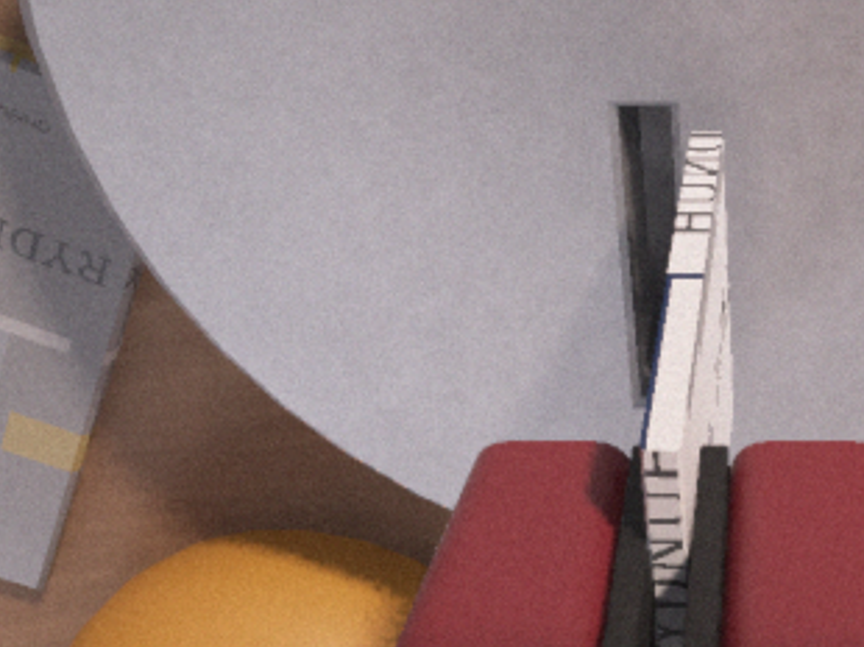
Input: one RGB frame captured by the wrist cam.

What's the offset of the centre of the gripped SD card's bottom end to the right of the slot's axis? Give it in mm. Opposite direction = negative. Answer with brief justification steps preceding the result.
Leading end at (713, 278), slot at (653, 265)
Gap along the axis ≈ 4.0 mm
Pushed straight in, it lands at (716, 248)
Its miss has a component of 60.0 px right
Scale that way ≈ 13.57 px/mm
Offset = 60.0 / 13.57 = 4.4 mm
Answer: 4.4
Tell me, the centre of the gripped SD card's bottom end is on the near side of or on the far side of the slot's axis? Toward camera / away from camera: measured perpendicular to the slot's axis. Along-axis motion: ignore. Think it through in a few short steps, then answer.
Leading end at (713, 278), slot at (653, 265)
Gap along the axis ≈ 4.0 mm
Pushed straight in, it lands at (716, 248)
Its miss has a component of 24.3 px to the near side
Scale that way ≈ 11.39 px/mm
Offset = 24.3 / 11.39 = 2.1 mm
Answer: near side
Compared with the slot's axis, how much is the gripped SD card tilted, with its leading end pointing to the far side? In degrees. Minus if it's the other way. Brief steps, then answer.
Leading end at (713, 278)
30 mm back along its center line: (675, 586)
If it were straight, that would be at (686, 575)
The difference has a component of 12.5 px to the far side
At about 12.98 px/mm, that's 12.5 / 12.98 = 1.0 mm
Its rear end leans asin(1.0 / 30) = 2° that way, so its leading end points to the near side
Answer: -2
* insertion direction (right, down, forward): [0.00, -0.58, 0.82]
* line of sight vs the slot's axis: 33°
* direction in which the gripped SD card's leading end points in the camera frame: [0.02, -0.60, 0.80]
